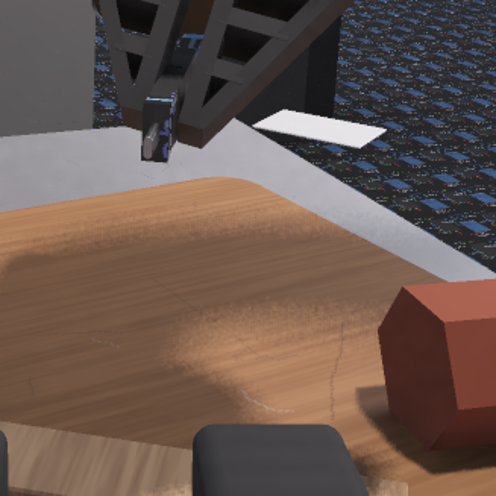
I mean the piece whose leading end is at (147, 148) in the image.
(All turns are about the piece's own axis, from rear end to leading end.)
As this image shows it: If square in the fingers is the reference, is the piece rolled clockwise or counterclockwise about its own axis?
Counterclockwise
